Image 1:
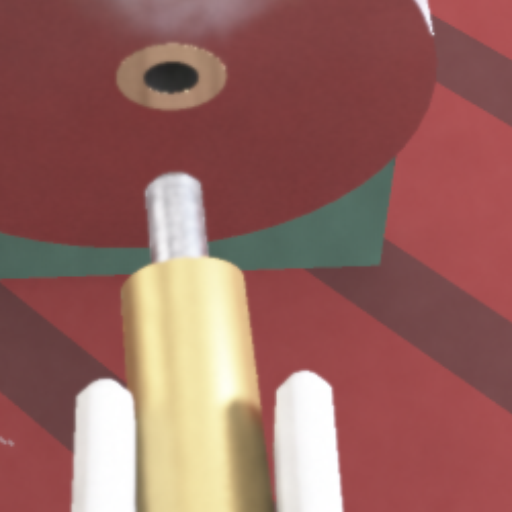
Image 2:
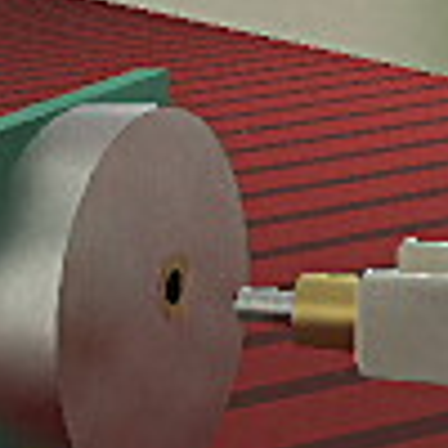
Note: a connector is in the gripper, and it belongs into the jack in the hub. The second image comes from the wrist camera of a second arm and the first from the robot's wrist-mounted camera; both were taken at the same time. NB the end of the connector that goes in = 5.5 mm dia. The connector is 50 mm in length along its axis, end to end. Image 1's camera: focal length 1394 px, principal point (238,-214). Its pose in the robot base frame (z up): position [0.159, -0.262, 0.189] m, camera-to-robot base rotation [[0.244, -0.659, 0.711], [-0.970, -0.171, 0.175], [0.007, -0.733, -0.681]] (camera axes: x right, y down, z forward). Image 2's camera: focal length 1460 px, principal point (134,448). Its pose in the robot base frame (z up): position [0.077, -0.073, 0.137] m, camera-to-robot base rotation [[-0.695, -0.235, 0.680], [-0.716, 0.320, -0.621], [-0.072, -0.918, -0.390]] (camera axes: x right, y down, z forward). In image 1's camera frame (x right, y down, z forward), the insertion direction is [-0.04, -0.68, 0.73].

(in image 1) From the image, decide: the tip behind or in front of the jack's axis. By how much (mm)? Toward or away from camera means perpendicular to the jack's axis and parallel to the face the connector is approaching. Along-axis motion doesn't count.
Behind, 1.8 mm
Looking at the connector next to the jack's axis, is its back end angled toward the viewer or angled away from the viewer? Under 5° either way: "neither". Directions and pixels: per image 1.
neither
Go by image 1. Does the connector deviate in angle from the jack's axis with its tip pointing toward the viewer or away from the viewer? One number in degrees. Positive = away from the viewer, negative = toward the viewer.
-1
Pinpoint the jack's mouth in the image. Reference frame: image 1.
(171,77)
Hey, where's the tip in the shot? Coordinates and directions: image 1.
(172,182)
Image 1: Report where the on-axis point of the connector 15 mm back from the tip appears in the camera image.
(186,328)
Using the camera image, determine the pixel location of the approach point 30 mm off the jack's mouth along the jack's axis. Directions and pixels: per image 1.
(173,358)
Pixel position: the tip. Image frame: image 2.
(236,303)
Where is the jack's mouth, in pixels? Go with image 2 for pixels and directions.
(173,287)
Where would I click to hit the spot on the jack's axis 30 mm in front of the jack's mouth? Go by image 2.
(345,303)
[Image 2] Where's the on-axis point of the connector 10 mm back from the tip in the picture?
(296,309)
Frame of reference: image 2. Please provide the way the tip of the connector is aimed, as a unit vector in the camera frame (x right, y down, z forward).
[-0.91, -0.12, 0.40]
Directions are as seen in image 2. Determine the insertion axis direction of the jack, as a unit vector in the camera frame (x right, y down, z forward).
[-0.87, -0.13, 0.48]
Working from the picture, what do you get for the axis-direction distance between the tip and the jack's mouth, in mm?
11.3 mm
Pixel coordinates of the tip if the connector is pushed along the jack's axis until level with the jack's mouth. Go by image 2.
(174,297)
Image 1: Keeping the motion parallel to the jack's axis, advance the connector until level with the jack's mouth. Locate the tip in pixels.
(171,87)
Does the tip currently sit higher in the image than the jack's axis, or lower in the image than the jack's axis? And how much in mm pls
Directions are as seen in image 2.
Lower, 1.7 mm
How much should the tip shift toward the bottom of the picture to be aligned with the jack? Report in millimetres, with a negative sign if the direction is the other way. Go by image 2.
-1.7
